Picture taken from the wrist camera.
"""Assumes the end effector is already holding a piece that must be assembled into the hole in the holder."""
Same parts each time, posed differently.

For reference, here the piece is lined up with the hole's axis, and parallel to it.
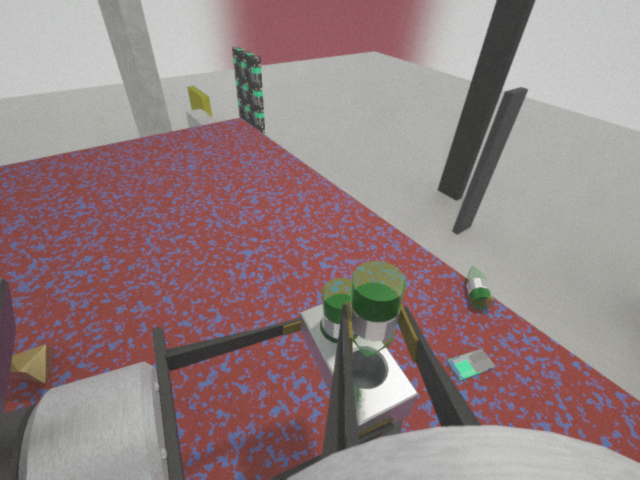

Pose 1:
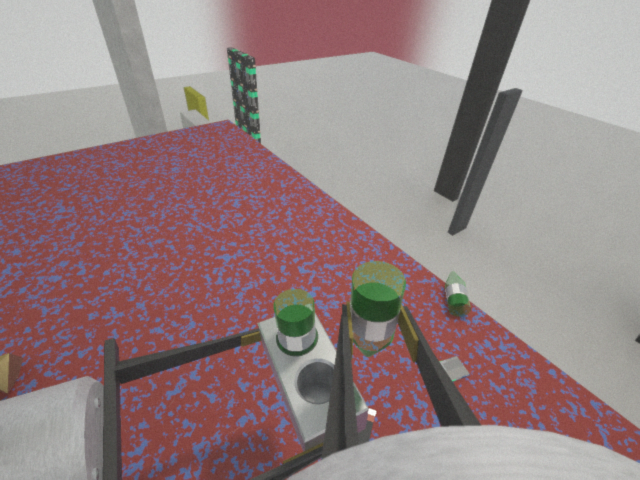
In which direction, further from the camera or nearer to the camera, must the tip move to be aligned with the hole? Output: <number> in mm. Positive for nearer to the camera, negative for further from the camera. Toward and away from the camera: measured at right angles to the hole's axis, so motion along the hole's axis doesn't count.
10.6
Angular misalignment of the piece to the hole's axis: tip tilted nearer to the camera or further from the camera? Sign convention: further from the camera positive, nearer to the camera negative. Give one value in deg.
0
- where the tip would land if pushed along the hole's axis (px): (365, 367)
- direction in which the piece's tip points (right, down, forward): [0.01, 0.75, 0.66]

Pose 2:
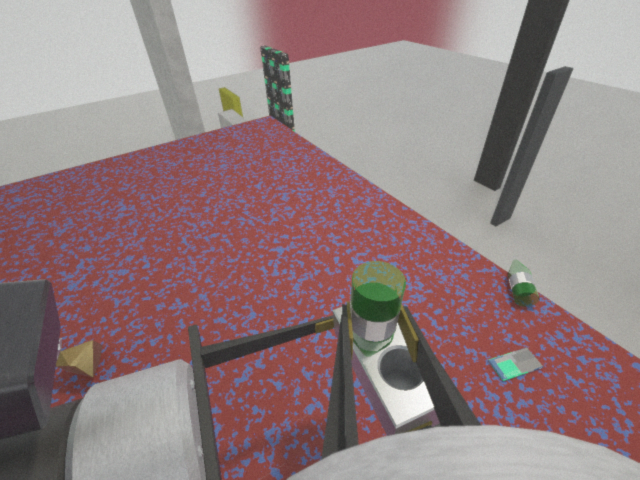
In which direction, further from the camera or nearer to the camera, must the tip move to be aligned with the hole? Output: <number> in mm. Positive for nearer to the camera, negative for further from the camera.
0.4
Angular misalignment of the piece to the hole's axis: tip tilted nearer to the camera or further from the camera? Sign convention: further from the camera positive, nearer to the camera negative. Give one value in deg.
-1
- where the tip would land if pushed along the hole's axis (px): (367, 361)
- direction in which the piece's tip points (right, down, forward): [0.01, 0.75, 0.66]

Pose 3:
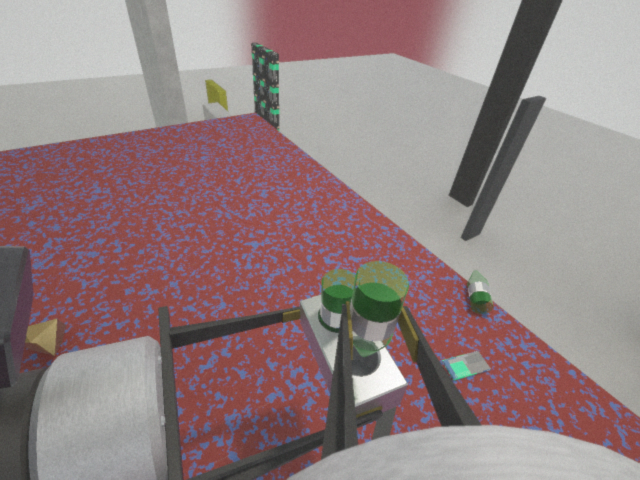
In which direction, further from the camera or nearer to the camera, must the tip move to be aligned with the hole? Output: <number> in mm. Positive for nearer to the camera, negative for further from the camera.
-7.8
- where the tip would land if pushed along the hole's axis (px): (360, 367)
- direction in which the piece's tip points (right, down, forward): [-0.05, 0.75, 0.66]
